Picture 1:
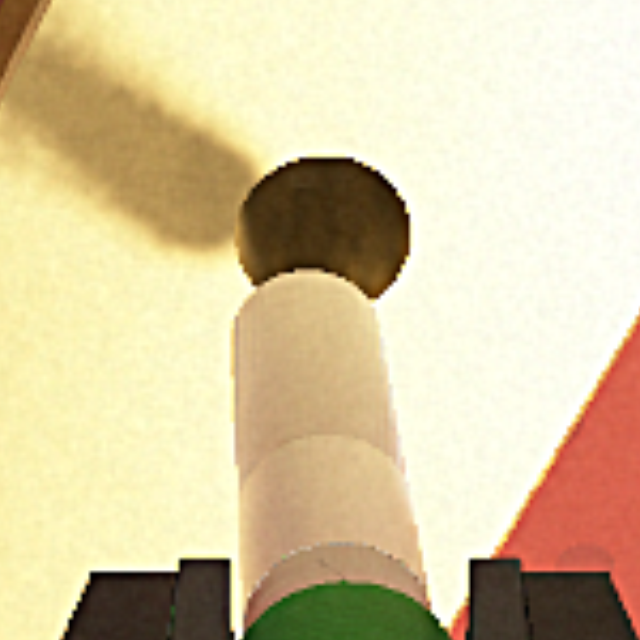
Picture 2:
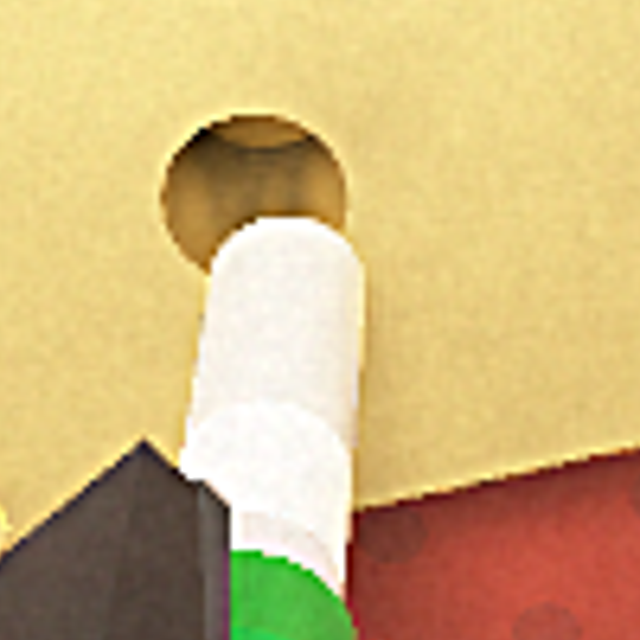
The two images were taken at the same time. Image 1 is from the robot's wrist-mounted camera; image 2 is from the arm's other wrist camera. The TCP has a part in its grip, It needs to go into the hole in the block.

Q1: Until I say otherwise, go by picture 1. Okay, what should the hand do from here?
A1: Swing the part's tail end 2° further from the camera, pivoting on its tip. Move the part 1.7 mm to the right and 1.4 mm nearer to the camera. Then slide it straight in.
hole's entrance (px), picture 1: (323, 236)
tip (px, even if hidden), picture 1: (305, 334)
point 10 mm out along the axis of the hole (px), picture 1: (331, 306)
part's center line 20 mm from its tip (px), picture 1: (322, 490)
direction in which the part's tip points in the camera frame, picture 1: [-0.06, -0.36, 0.93]
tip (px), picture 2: (287, 280)
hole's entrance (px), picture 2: (254, 200)
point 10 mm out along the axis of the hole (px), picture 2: (250, 273)
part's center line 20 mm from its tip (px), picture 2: (268, 452)
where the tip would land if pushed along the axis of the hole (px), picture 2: (290, 202)
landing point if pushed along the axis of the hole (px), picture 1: (299, 259)
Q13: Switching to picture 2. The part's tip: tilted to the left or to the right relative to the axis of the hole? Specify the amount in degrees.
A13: 2° right
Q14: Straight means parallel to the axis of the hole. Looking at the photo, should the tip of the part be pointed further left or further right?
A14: It should be pointed further left.
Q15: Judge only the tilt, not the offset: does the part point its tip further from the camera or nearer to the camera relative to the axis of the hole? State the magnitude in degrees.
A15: 1° nearer
